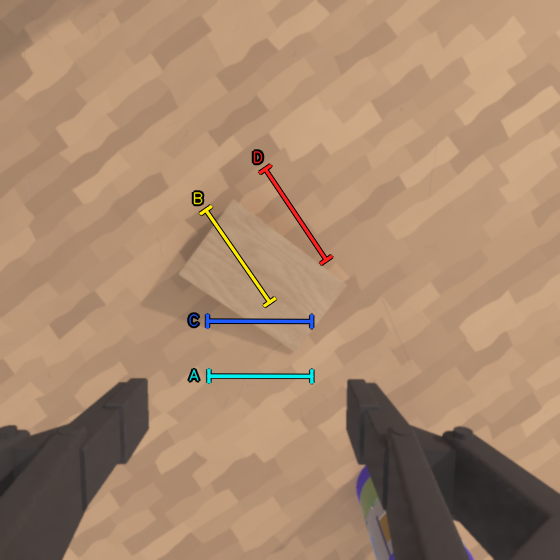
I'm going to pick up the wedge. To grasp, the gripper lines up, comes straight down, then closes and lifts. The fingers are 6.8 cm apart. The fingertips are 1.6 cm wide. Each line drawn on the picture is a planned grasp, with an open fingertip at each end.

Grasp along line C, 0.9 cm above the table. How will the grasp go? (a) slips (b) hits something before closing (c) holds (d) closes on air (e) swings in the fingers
a
